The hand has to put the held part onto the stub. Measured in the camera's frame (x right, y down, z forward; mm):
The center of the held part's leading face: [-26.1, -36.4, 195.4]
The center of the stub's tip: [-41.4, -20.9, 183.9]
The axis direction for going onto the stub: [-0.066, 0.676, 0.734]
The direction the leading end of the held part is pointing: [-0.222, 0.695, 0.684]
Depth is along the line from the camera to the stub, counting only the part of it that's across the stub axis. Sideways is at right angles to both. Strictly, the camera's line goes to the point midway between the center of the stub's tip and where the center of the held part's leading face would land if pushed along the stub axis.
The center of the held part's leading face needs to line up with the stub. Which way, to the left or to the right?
left

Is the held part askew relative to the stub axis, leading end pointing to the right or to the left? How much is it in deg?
9.4° left

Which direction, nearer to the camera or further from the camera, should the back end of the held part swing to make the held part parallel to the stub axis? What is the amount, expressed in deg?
1.2° nearer

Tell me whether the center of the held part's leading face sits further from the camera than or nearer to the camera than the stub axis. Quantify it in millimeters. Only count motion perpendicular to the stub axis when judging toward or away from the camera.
16.3 mm further
